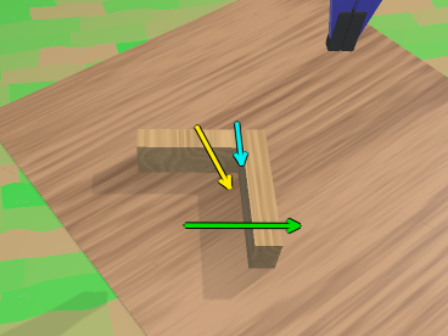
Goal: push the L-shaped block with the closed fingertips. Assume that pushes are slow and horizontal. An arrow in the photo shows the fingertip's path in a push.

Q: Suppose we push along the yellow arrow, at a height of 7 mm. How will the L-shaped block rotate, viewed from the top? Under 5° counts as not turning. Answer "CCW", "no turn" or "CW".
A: no turn
